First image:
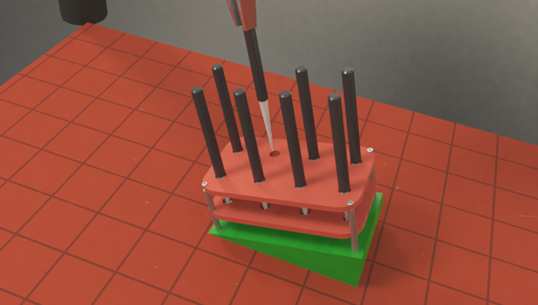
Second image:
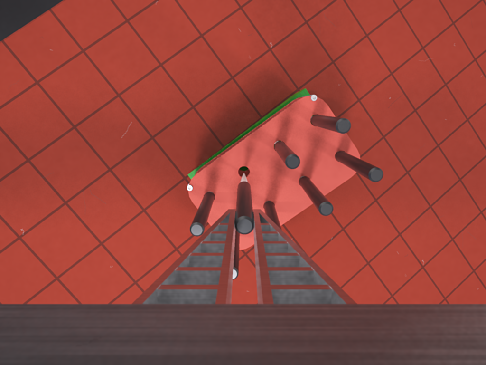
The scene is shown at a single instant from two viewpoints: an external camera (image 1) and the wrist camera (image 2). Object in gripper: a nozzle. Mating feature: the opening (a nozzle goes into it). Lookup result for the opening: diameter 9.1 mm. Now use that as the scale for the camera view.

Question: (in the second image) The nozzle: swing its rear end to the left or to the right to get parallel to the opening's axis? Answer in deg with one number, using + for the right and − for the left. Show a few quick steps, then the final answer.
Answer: Leading end at (243, 174)
50 mm back along its center line: (244, 188)
If it were straight, that would be at (243, 188)
The difference has a component of 0.2 px to the right
At about 1.58 px/mm, that's 0.2 / 1.58 = 0.1 mm
Its rear end leans asin(0.1 / 50) = 0° that way
Final answer: 0
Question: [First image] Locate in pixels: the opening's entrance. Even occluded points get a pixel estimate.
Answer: (274, 153)
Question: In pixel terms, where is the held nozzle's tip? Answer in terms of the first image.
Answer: (272, 150)
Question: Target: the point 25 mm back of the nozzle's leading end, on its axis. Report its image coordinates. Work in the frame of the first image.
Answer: (267, 124)
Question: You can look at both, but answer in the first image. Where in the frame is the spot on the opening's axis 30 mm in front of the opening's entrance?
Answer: (268, 123)
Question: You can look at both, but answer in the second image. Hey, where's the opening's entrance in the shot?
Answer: (244, 172)
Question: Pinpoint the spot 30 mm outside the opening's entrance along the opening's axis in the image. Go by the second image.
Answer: (244, 179)
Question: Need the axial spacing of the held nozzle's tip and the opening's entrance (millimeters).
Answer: 3.7
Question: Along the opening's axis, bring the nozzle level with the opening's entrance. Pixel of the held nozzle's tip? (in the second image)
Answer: (243, 173)
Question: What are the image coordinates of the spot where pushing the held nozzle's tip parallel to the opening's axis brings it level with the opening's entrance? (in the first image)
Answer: (273, 154)
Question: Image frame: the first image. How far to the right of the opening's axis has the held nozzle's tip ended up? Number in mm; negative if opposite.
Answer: -1.0
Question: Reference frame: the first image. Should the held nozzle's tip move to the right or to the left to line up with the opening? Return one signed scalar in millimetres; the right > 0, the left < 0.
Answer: 1.0
